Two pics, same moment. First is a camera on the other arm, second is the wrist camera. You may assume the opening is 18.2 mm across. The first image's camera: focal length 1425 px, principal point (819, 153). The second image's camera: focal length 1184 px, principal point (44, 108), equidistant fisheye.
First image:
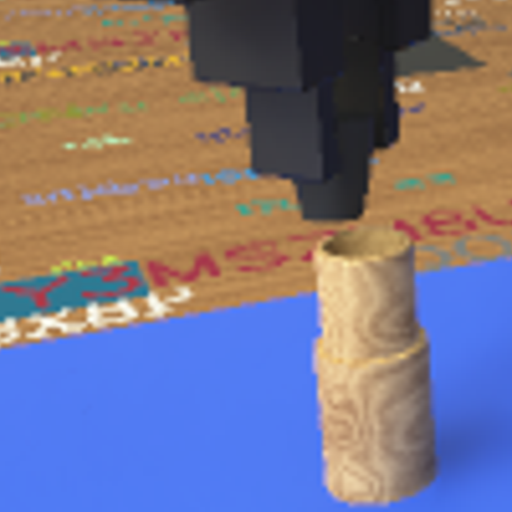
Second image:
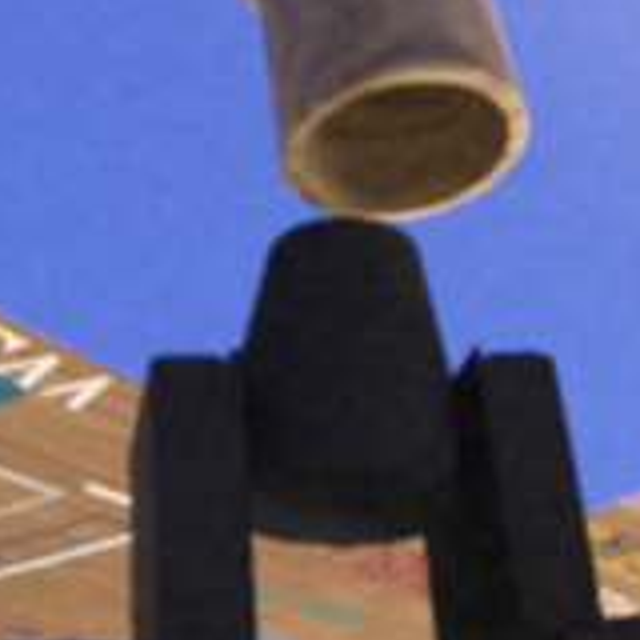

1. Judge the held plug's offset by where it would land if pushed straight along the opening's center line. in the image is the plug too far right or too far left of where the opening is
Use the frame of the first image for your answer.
too far left
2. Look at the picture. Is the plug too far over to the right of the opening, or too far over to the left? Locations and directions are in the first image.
left
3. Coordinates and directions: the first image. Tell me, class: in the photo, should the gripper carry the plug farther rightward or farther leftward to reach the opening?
It should carry it farther rightward.
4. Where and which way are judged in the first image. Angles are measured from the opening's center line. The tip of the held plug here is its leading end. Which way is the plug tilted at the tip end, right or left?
Left
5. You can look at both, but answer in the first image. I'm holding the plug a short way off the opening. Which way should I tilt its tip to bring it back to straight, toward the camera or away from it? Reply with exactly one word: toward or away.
away
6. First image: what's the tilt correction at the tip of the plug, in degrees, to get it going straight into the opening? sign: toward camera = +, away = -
-7°
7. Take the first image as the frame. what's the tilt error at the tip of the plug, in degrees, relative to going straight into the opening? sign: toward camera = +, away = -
+7°
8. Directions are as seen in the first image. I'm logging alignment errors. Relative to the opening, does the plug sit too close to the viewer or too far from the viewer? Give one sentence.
It sits too far from the viewer.
